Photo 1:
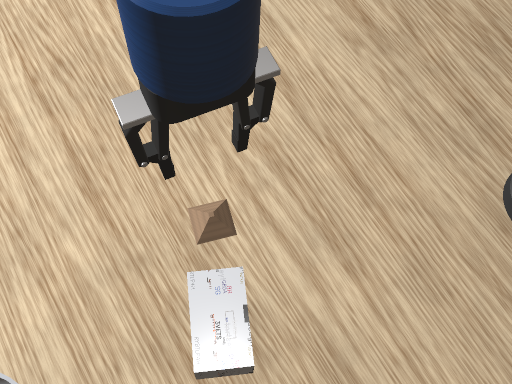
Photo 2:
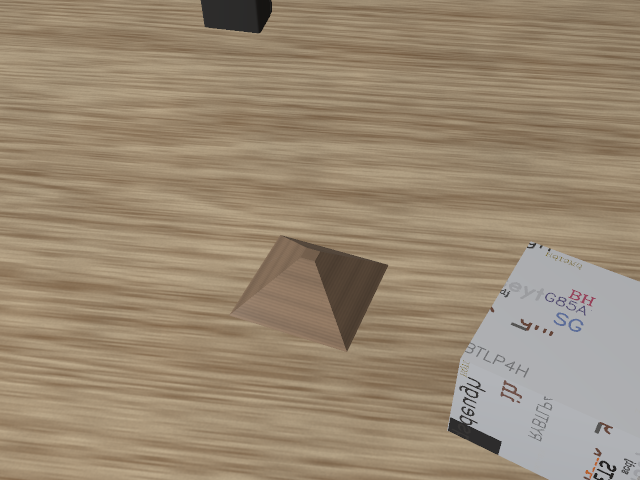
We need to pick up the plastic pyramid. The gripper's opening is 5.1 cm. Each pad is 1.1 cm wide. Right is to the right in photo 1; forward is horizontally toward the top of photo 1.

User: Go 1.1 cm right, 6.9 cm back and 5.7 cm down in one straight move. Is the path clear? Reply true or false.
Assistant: true
